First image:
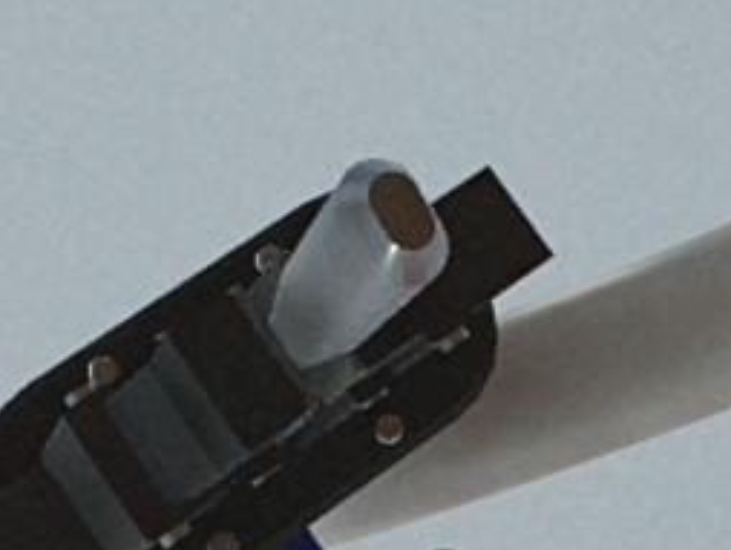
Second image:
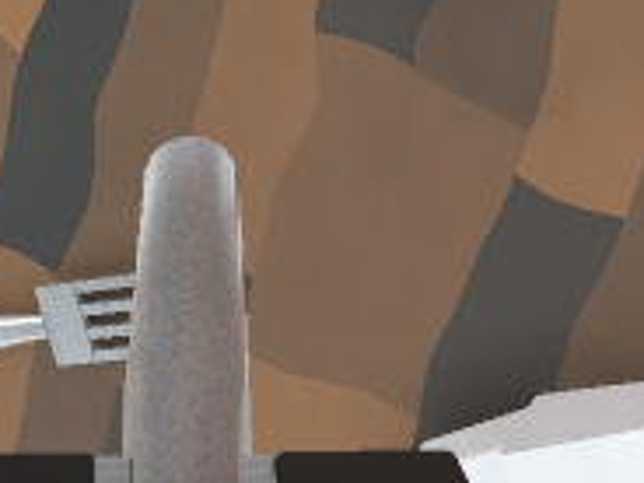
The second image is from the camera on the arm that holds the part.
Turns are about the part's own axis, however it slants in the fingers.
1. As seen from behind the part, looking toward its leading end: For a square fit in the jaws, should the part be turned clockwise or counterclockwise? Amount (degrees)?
clockwise, 6°

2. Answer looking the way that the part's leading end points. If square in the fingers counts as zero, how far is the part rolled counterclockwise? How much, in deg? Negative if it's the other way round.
6

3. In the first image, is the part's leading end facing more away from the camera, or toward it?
toward

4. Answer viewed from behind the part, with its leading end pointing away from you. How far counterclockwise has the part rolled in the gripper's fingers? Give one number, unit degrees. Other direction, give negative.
6

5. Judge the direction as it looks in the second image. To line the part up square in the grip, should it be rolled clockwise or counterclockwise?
clockwise
